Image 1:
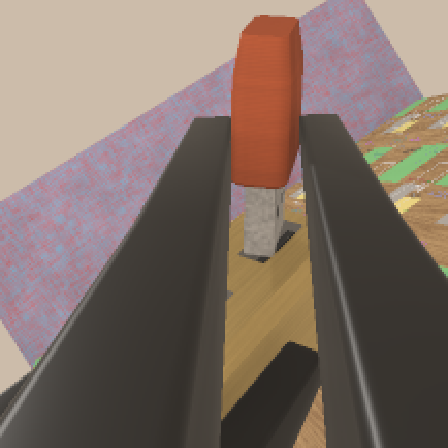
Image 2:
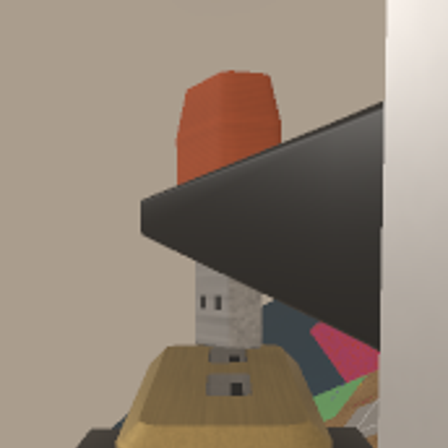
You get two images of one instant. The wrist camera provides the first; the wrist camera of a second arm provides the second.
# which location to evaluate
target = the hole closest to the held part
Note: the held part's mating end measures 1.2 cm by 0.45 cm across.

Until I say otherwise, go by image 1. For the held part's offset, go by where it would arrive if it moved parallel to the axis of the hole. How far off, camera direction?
1.7 mm too close to the camera.
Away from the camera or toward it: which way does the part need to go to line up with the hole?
away
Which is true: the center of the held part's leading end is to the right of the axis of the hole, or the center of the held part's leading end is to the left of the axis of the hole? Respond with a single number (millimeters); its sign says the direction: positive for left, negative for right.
1.1
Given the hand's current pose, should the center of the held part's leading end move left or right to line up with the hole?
right
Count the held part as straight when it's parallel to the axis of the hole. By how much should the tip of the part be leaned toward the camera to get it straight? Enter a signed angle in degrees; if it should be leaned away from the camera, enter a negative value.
-4°
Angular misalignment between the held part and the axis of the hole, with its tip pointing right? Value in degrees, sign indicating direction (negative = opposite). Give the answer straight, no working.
-3
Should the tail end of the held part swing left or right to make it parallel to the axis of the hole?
left
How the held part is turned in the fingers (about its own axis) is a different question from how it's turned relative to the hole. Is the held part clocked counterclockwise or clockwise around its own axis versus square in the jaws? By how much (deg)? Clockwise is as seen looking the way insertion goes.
clockwise, 9°
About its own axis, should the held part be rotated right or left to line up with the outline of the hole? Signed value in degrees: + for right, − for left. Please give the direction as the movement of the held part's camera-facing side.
-22
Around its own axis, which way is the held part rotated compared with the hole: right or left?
right
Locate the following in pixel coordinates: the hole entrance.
(271, 239)
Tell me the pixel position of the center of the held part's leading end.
(264, 237)
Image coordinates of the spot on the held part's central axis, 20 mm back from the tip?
(268, 114)
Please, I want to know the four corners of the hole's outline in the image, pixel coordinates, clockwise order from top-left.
(236, 254), (277, 217), (304, 225), (264, 263)
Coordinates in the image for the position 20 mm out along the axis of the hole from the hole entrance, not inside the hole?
(269, 122)
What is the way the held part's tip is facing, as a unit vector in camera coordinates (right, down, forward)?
[-0.04, 0.96, 0.26]
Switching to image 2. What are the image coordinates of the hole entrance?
(227, 354)
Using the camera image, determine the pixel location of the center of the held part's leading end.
(227, 346)
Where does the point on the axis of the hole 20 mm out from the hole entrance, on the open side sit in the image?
(227, 200)
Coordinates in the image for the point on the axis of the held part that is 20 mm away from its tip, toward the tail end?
(226, 190)
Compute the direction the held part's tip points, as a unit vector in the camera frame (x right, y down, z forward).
[0.00, 1.00, 0.07]
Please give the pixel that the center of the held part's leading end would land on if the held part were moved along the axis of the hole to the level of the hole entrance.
(227, 357)
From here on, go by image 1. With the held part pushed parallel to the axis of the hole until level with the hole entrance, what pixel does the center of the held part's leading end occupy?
(264, 245)
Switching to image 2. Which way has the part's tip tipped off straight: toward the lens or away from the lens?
Toward the lens, by 5°.
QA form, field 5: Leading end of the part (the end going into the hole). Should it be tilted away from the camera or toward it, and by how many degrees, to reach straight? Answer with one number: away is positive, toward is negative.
5°
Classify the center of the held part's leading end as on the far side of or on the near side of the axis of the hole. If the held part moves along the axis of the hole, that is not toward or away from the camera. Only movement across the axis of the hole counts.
near side
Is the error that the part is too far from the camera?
No
